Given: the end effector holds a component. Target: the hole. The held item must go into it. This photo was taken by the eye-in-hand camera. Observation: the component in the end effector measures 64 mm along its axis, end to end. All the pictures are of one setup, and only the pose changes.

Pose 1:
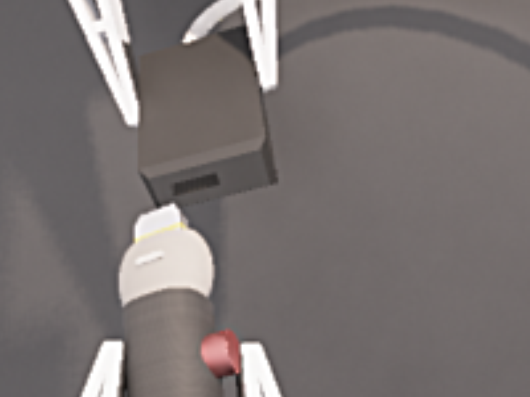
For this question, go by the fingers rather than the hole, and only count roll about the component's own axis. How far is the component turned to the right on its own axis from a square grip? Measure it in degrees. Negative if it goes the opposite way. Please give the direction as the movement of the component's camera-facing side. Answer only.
-27
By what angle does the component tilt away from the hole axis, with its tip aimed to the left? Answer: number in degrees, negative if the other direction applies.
3
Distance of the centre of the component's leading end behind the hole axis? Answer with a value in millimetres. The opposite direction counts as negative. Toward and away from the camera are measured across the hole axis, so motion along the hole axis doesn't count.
-1.8
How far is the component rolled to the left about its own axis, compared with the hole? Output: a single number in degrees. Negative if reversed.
10
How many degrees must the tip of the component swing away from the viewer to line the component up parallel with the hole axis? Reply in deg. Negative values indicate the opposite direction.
10
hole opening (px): (194, 184)
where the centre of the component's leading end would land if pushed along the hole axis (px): (159, 180)
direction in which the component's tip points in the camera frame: [-0.10, -0.88, 0.47]

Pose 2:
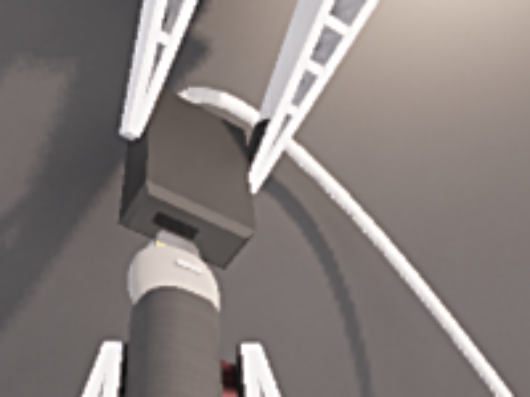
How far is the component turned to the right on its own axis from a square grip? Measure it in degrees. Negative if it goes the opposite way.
29
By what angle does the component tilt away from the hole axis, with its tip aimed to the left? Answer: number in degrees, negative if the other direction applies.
0
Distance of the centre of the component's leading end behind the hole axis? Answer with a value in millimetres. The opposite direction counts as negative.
-0.1
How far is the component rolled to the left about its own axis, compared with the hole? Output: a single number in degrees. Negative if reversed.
0
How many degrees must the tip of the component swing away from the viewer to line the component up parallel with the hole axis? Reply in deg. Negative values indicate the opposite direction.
0
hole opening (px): (175, 226)
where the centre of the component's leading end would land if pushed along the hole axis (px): (175, 226)
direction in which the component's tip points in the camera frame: [-0.02, -0.72, 0.69]

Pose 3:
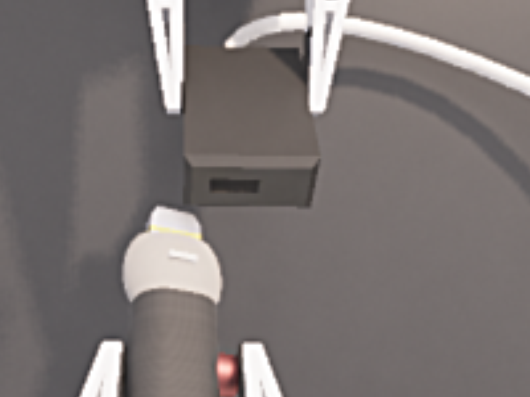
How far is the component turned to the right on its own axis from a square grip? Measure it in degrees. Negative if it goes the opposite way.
19
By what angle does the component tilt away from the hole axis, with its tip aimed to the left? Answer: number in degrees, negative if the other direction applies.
0
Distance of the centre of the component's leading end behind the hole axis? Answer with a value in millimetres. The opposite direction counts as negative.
2.2
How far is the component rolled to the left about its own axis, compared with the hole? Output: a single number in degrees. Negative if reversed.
-19
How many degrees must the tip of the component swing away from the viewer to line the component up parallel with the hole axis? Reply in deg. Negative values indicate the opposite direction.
11
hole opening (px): (234, 186)
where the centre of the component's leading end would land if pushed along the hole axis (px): (174, 194)
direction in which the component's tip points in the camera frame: [-0.01, -0.88, 0.48]

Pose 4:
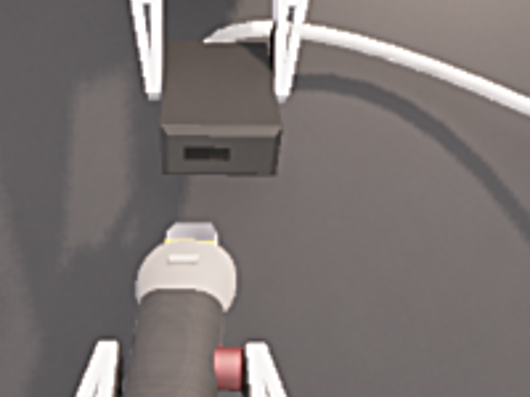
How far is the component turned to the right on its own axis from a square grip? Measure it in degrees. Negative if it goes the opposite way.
-7
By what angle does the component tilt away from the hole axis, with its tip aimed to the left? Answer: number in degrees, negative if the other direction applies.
-6
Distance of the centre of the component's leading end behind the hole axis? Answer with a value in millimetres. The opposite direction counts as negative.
2.5
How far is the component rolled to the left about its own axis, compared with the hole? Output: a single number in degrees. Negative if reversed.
6
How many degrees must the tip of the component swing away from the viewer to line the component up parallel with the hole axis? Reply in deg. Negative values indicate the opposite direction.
7
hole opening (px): (206, 154)
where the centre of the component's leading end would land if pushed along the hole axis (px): (193, 162)
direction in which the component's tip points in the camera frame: [0.09, -0.80, 0.60]

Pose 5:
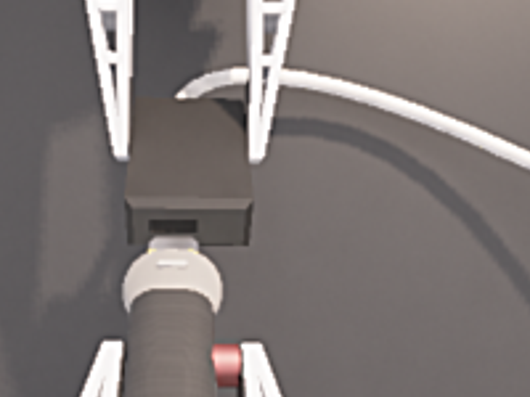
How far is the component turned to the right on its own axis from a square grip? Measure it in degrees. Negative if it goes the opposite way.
0
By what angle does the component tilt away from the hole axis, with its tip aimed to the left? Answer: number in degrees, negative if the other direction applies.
0
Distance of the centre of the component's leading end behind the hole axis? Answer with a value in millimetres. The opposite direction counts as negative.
0.0
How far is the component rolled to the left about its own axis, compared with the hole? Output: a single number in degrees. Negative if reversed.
0
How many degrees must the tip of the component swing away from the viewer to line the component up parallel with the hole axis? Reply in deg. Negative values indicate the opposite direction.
0
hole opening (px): (174, 226)
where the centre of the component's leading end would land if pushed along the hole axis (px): (174, 226)
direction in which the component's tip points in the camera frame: [-0.01, -0.72, 0.70]

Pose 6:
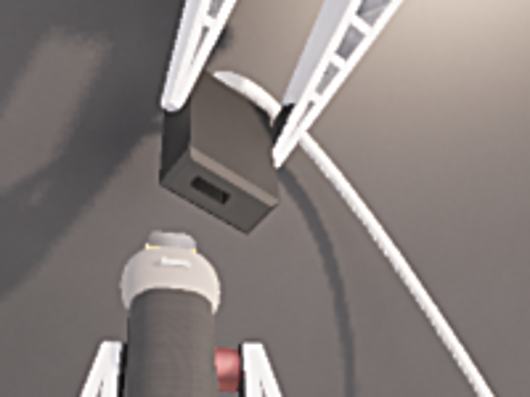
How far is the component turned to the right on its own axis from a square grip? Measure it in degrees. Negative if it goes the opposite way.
8
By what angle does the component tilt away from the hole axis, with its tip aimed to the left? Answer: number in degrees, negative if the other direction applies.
2
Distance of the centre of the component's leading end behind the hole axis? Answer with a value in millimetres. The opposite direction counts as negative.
-6.4
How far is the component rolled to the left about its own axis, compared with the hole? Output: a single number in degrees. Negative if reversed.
26
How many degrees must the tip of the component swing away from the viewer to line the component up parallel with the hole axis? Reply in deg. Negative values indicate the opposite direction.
1
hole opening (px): (210, 190)
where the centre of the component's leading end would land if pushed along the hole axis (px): (173, 170)
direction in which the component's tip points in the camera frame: [-0.03, -0.74, 0.67]

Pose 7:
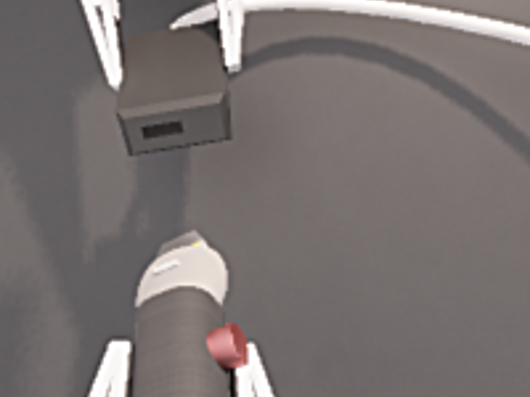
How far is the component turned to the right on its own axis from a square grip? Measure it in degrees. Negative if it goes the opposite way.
-30
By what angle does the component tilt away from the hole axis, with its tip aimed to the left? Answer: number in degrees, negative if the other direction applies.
0
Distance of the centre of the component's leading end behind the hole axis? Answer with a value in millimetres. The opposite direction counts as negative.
2.0
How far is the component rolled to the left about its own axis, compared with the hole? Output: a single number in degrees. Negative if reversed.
19
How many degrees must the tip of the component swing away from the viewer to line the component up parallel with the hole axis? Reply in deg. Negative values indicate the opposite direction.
0
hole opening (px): (162, 130)
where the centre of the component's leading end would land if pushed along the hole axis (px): (183, 137)
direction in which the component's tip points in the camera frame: [-0.01, -0.72, 0.70]

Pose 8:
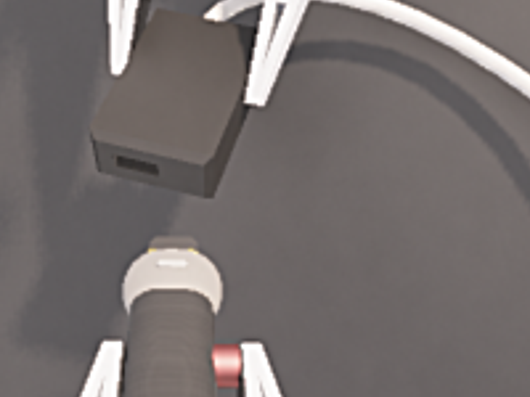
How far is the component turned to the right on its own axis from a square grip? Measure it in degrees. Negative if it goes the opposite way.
0
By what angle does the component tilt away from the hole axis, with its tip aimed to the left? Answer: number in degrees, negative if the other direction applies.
13
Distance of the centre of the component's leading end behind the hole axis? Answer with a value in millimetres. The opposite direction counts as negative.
2.9
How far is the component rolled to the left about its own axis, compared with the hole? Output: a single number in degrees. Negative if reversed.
0
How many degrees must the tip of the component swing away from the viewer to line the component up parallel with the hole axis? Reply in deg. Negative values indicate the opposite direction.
-19
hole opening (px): (135, 165)
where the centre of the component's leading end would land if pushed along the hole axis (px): (191, 200)
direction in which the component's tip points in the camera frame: [-0.01, -0.72, 0.70]
